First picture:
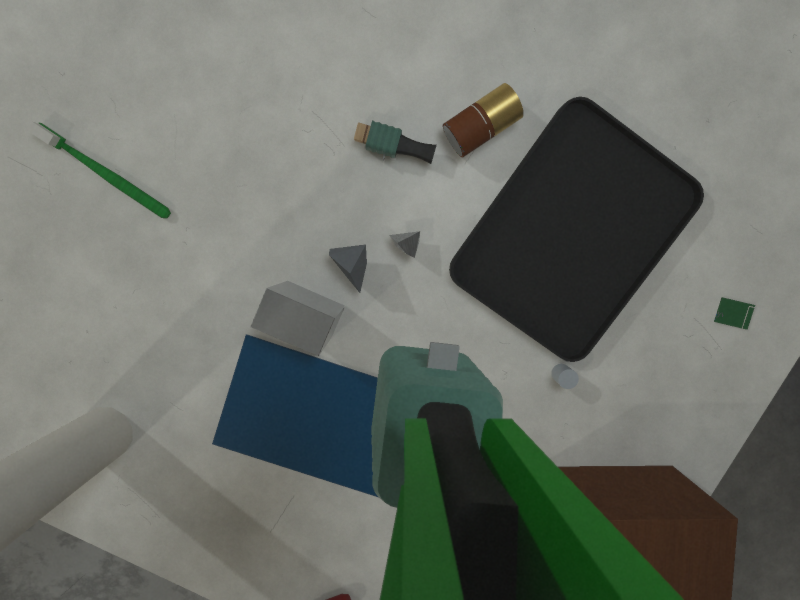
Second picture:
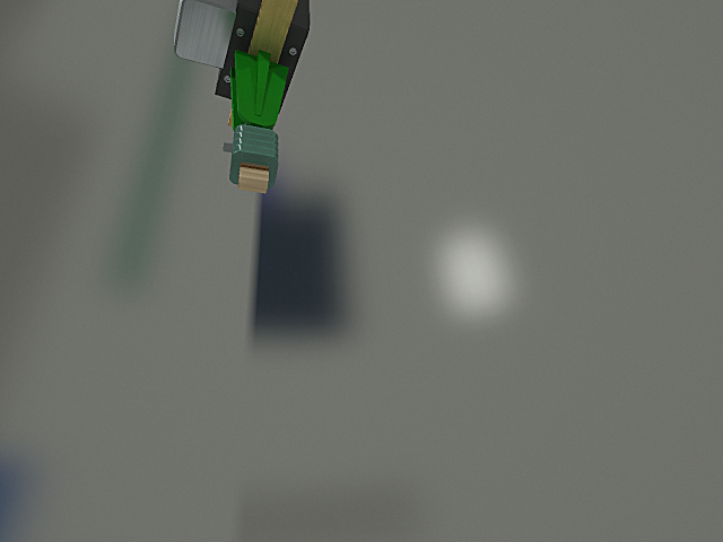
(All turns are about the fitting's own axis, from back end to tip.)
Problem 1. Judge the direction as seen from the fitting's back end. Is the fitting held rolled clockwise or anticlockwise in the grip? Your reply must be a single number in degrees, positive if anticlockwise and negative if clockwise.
-7
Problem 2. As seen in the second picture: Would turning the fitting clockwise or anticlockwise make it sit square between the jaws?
Clockwise
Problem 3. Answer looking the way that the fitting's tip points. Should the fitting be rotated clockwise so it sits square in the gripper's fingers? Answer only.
No
